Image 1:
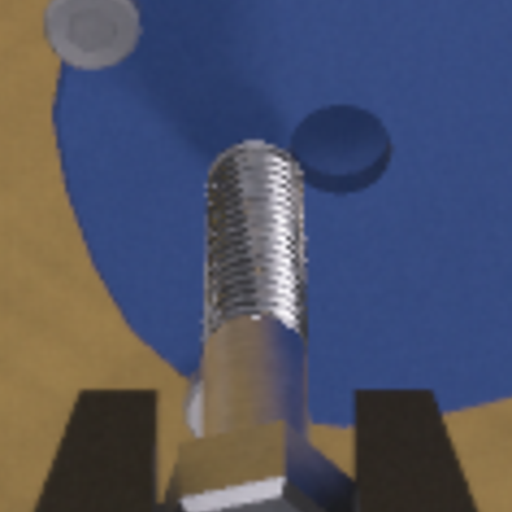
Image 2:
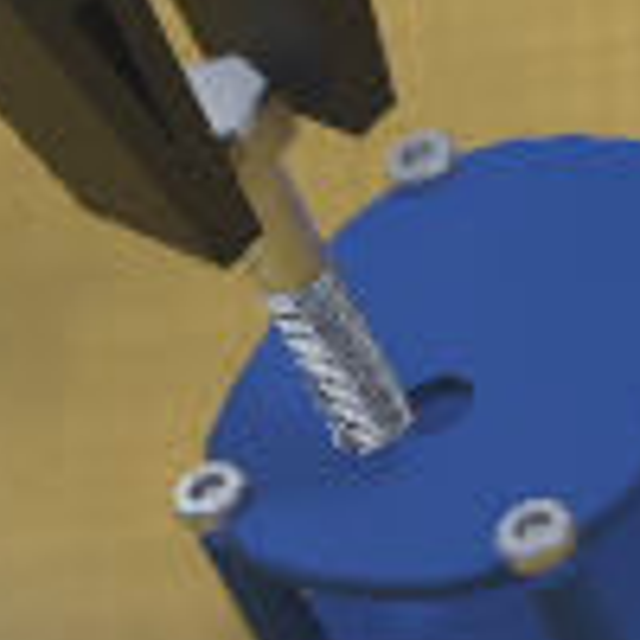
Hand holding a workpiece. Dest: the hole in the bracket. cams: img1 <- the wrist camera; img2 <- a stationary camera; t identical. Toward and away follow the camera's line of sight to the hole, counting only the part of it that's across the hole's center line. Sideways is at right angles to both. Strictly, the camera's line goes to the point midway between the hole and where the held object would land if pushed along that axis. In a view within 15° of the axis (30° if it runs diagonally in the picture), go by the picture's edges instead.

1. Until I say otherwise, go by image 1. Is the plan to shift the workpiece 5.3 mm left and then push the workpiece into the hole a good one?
No. That move goes the wrong way. Shift the workpiece 5.3 mm right. Then push it straight in.
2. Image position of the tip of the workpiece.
(255, 180)
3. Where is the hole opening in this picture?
(340, 149)
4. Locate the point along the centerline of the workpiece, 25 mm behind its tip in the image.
(255, 458)
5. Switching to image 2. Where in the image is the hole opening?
(433, 406)
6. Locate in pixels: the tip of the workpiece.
(374, 426)
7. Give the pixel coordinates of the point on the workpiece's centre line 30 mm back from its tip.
(221, 134)
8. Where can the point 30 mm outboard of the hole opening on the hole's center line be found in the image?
(285, 116)
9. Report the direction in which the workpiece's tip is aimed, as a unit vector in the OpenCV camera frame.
[0.30, 0.69, 0.66]
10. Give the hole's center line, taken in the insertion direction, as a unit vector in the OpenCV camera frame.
[0.30, 0.69, 0.66]
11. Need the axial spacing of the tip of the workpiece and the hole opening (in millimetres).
3.0 mm
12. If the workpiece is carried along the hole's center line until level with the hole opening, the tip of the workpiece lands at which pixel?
(388, 453)
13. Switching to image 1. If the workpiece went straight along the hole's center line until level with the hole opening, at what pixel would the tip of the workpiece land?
(255, 152)
